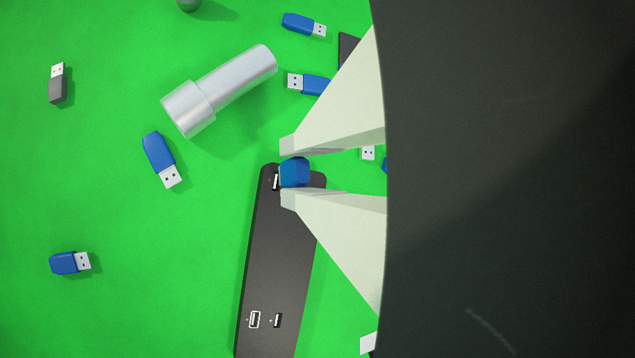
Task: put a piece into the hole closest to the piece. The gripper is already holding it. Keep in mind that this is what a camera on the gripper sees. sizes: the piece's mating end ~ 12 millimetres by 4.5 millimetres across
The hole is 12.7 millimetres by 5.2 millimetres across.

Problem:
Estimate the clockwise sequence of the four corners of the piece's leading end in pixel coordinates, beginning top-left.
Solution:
[278, 166], [285, 166], [286, 185], [278, 185]
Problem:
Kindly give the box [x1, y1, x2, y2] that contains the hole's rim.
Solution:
[271, 170, 282, 191]
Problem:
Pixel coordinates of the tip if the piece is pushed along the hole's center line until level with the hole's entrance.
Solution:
[278, 176]
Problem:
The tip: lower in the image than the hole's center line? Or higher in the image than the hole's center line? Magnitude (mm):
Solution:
higher, 3.2 mm
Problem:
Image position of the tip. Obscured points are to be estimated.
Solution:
[282, 175]
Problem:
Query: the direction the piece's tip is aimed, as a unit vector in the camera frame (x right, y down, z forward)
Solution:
[-0.29, 0.07, 0.96]
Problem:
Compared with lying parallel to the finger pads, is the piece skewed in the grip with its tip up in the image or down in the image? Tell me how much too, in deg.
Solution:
down, 4 deg
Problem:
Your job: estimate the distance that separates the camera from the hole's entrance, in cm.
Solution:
16.6 cm
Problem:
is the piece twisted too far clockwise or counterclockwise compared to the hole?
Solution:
counterclockwise
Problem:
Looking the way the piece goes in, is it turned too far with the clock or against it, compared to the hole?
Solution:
Against it
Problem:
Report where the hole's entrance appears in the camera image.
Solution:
[277, 181]
